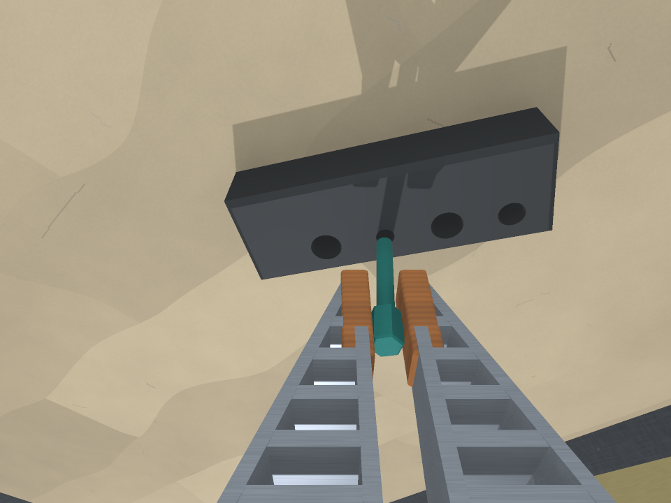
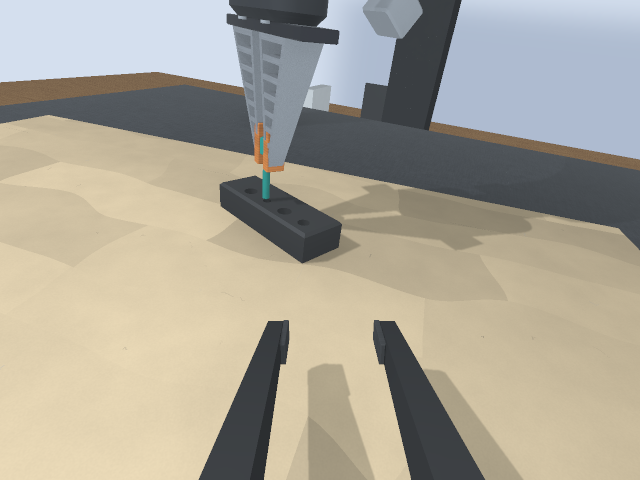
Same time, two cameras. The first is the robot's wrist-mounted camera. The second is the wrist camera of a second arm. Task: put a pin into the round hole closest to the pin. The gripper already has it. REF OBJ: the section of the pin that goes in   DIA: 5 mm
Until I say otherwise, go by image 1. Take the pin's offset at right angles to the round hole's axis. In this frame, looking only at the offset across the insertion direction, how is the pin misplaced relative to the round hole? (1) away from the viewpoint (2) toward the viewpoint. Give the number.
1
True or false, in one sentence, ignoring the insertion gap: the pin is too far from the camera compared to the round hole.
True, it is too far from the camera.
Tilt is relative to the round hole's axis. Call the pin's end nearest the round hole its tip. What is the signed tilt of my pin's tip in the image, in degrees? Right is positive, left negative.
3°
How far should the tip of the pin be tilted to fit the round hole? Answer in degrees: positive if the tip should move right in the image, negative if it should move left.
-3°
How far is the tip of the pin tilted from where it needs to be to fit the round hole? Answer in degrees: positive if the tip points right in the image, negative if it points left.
+3°
